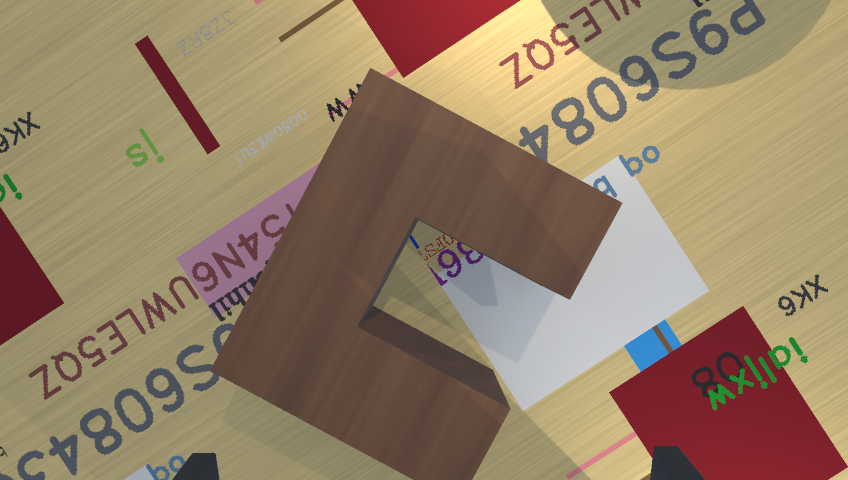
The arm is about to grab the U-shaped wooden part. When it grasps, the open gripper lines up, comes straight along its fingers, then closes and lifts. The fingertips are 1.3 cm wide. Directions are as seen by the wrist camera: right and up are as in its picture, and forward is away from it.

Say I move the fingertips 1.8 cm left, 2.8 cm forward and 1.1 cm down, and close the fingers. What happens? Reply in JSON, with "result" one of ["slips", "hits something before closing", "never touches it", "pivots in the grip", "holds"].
{"result": "slips"}

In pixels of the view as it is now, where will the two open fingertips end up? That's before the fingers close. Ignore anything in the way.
(194, 470) and (537, 465)
